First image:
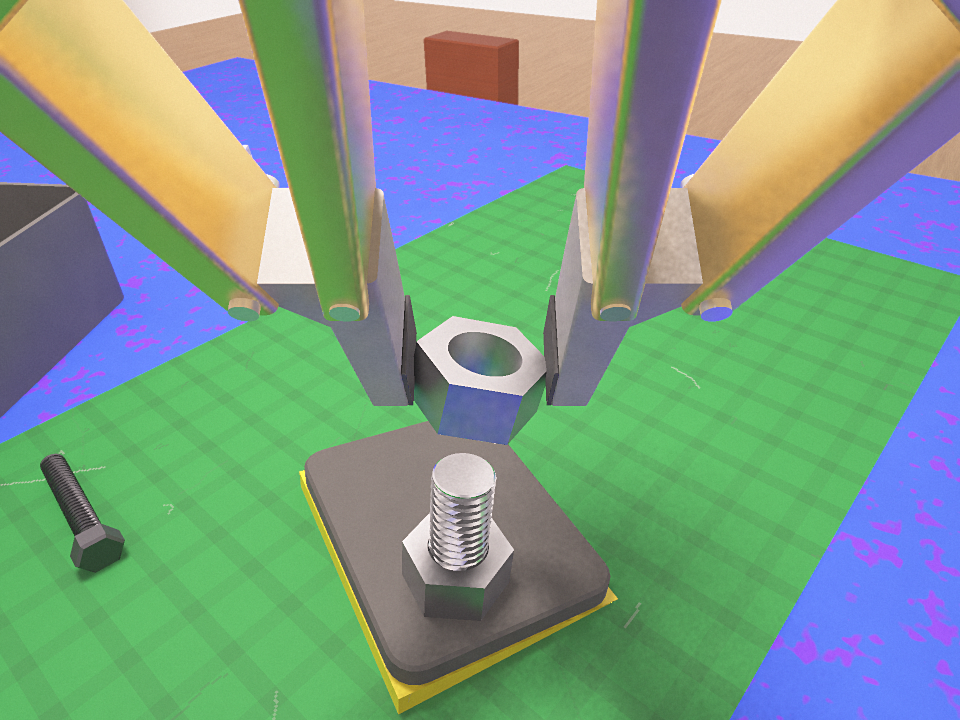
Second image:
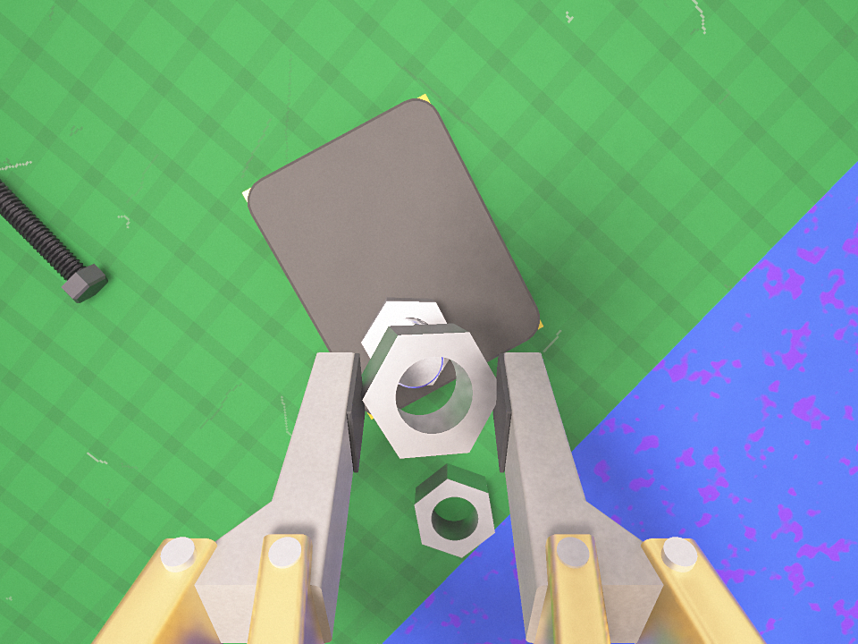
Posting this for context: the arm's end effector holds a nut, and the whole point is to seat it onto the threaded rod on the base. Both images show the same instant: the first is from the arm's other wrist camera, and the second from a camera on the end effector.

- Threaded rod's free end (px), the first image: (464, 473)
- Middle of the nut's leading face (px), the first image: (472, 402)
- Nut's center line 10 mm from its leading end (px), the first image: (481, 366)
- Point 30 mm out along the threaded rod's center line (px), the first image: (472, 372)
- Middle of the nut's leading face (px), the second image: (421, 380)
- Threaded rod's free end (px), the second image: (414, 359)
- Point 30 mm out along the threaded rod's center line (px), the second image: (421, 386)
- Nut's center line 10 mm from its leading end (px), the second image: (430, 391)
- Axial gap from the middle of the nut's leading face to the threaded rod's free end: 22 mm
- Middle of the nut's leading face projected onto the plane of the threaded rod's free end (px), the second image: (416, 361)
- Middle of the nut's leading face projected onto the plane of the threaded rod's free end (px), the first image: (466, 474)
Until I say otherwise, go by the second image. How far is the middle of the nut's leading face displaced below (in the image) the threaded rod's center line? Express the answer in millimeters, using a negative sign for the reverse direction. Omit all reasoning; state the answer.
0
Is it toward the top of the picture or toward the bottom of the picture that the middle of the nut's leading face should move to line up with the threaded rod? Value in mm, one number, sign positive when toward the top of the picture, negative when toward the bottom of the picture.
0
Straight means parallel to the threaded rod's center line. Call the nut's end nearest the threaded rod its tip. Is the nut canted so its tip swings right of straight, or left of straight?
Left
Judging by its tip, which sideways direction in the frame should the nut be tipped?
Right
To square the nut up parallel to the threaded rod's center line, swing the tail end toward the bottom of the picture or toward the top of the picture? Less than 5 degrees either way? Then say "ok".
ok
